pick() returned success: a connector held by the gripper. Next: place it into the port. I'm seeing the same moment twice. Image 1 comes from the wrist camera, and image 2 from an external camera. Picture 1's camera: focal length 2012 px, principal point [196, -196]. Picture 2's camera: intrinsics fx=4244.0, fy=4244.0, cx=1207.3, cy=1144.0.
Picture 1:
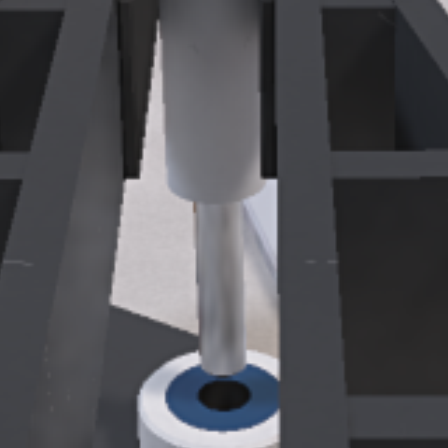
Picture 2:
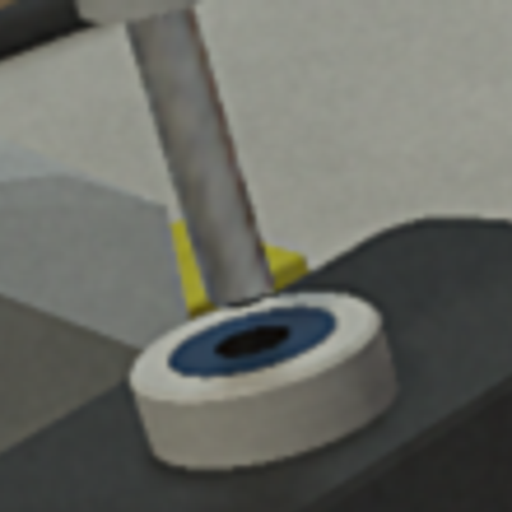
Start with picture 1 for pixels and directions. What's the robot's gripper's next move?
It's lined up and straight, so guide it straight in.
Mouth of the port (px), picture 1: [224, 395]
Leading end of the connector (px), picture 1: [223, 368]
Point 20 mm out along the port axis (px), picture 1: [218, 187]
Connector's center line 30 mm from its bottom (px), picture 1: [212, 45]
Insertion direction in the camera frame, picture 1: [0.03, 0.95, 0.32]
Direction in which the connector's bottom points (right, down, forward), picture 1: [0.03, 0.95, 0.31]
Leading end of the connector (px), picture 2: [243, 300]
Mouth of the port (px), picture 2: [252, 341]
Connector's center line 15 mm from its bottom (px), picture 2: [169, 49]
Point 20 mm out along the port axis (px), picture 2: [150, 8]
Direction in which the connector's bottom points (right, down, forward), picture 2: [0.16, 0.83, 0.53]
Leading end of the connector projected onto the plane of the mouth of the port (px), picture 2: [256, 341]
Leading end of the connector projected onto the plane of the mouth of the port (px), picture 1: [224, 394]
